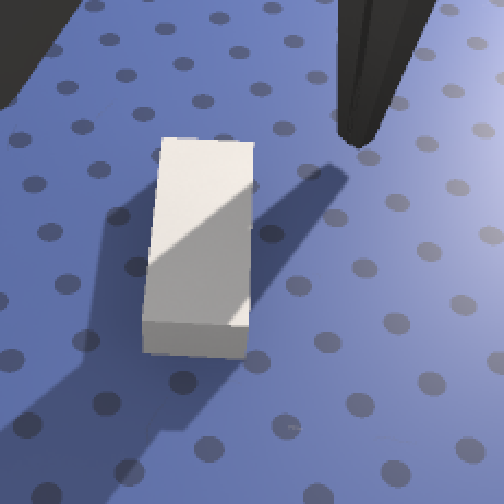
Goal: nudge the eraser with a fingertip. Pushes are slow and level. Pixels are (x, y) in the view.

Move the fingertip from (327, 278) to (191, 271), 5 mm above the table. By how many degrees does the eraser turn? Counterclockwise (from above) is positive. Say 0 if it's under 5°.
-30
